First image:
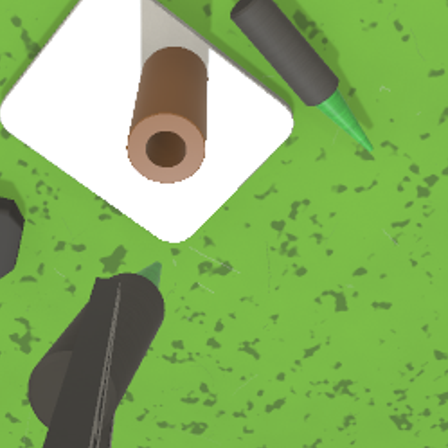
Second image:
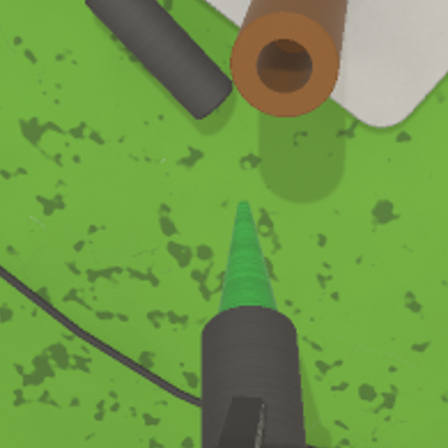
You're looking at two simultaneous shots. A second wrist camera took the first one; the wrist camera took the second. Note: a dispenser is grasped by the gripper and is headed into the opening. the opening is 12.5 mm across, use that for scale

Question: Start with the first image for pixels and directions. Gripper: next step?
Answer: Tilt the dispenser's rear end 9 deg right and 17 deg away from the camera, pivoting on its leading end. Shift the dispenser 1 mm left and 3 mm away from the camera. Then slide it straight in.

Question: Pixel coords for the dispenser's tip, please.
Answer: (157, 265)

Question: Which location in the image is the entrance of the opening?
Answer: (165, 149)

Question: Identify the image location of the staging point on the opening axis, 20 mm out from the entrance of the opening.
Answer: (162, 181)

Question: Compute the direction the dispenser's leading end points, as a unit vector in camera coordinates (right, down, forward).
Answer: [0.21, -0.18, 0.96]

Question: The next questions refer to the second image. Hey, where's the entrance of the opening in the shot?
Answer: (284, 66)

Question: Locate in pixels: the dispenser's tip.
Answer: (243, 205)

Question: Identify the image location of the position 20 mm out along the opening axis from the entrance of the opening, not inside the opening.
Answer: (276, 97)

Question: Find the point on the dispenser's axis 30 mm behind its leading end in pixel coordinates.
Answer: (249, 337)

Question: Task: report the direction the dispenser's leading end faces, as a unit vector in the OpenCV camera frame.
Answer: [-0.05, -0.71, 0.71]

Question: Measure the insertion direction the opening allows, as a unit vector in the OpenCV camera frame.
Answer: [0.09, -0.47, 0.88]

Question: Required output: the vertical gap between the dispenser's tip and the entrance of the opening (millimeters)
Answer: 67 mm

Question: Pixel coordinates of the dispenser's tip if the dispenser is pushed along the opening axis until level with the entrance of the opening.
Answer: (277, 77)

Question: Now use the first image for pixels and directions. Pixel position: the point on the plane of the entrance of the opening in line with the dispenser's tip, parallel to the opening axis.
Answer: (170, 141)

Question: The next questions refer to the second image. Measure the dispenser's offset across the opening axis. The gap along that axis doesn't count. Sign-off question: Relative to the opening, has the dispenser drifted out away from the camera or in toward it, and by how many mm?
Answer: Out away from the camera, 3 mm

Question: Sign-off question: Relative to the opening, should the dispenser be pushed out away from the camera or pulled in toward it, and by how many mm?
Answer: In toward the camera, 3 mm

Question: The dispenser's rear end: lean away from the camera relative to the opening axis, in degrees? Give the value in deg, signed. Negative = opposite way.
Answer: 15

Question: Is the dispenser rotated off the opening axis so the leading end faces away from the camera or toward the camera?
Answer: Toward

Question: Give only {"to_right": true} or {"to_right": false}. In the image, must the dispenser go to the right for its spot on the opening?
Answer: {"to_right": true}

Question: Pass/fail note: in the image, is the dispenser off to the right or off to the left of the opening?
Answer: Off to the left
